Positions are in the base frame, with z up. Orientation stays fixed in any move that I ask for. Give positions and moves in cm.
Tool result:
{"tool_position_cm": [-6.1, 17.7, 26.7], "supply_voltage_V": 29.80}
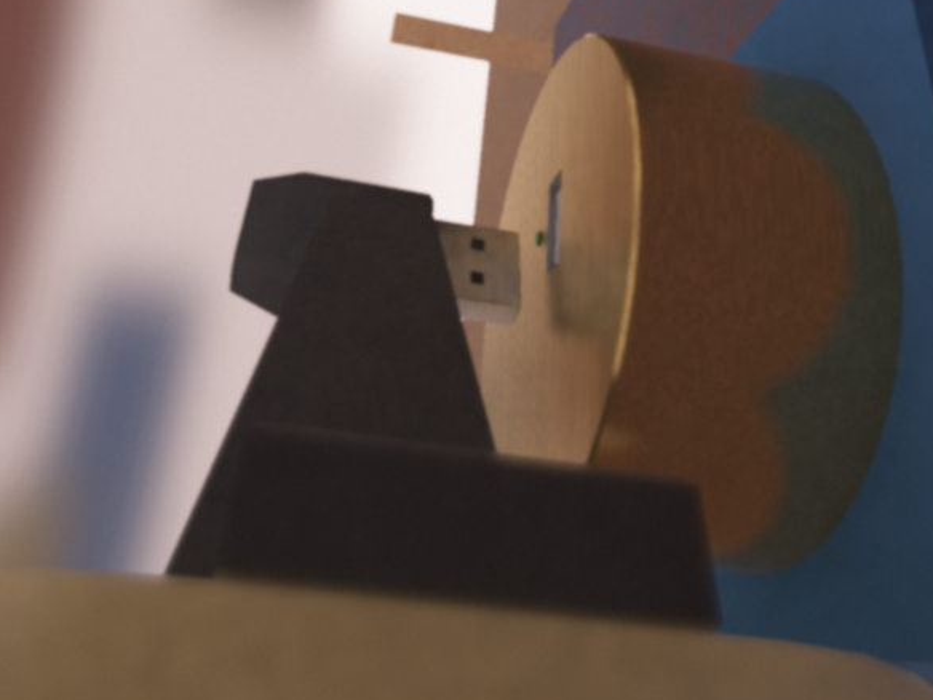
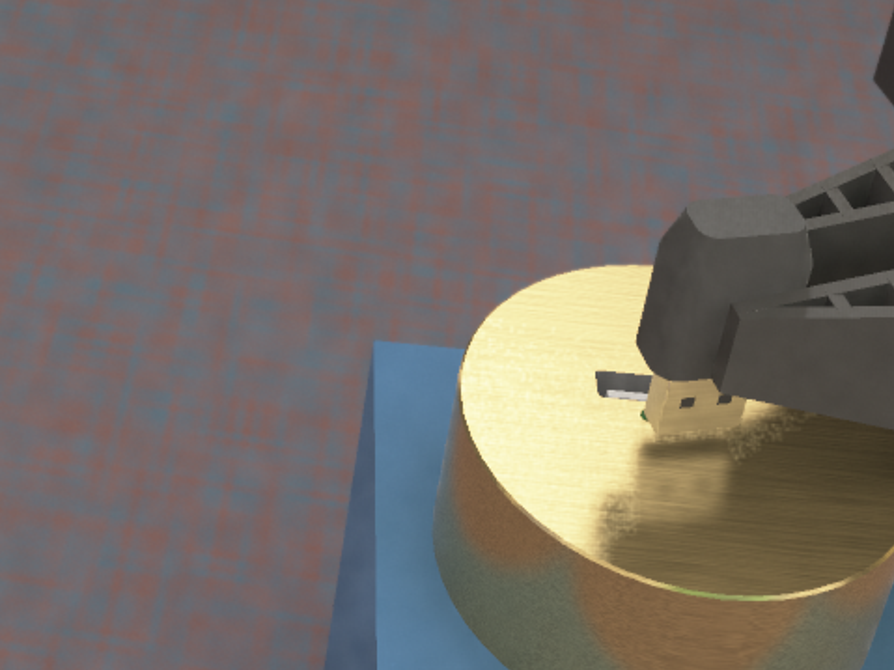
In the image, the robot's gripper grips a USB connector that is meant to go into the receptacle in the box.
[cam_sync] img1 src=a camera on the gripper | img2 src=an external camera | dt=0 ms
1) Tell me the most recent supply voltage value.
29.80 V

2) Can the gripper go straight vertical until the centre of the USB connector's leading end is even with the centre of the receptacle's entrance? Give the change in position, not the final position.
[0.0, 0.0, -0.2]

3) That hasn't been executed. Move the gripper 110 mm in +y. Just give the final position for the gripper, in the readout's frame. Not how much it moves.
[-6.1, 28.7, 26.7]
